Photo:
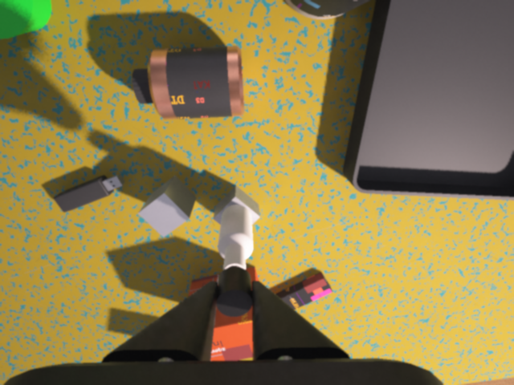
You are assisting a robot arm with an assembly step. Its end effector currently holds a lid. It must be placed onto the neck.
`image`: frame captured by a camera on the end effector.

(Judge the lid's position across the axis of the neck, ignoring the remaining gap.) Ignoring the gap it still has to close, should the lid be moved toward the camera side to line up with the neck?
No
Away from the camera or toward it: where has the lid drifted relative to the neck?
Toward it
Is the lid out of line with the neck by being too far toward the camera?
Yes
